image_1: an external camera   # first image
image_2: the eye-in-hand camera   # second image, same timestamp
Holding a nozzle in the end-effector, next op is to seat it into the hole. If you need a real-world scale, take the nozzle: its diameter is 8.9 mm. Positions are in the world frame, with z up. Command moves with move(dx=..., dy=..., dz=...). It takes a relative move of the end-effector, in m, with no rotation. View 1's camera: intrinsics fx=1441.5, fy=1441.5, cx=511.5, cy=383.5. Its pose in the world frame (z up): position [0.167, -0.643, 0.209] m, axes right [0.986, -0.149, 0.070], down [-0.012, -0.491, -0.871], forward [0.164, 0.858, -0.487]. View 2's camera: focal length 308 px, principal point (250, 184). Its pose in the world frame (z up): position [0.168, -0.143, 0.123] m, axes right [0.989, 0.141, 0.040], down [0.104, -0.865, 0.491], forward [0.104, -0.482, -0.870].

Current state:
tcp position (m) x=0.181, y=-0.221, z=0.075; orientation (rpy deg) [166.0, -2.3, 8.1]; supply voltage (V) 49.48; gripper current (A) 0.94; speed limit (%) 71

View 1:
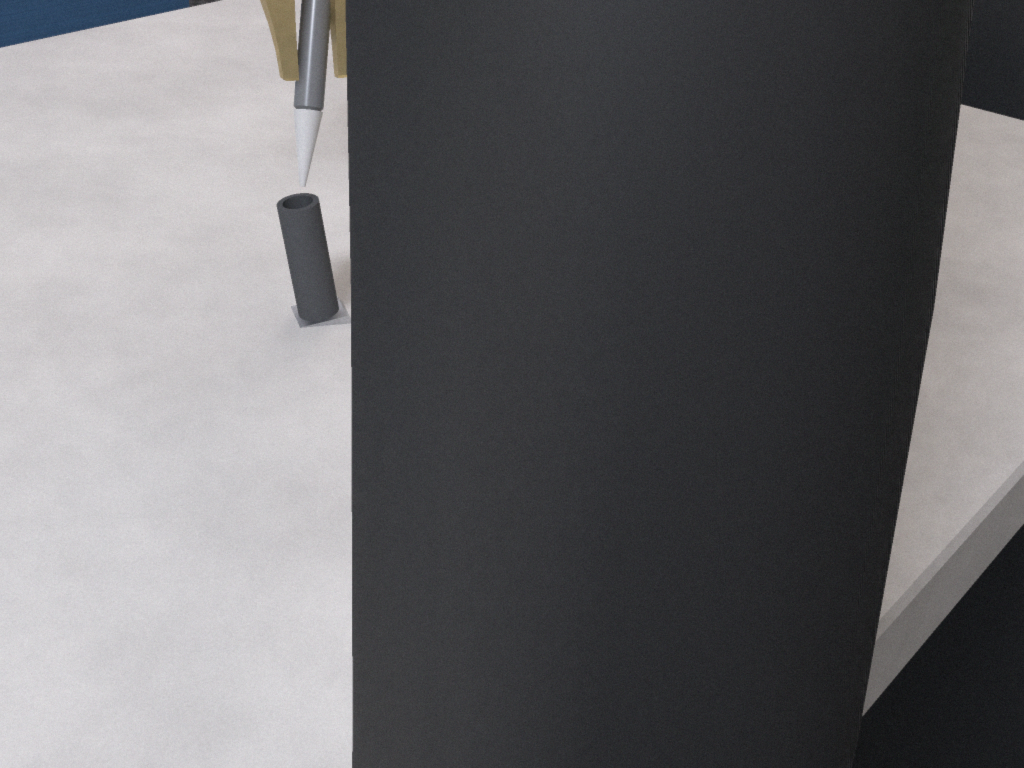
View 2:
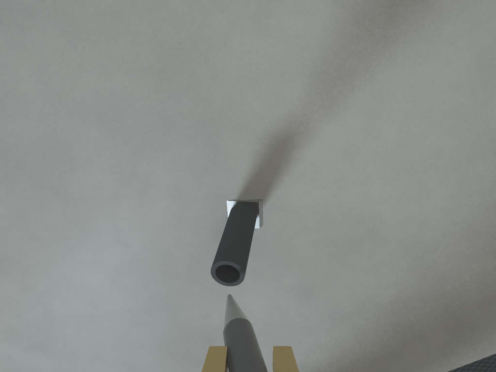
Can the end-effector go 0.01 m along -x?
move(dx=-0.010, dy=0.000, dz=0.000)

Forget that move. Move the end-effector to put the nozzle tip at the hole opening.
move(dx=-0.001, dy=0.004, dz=-0.007)
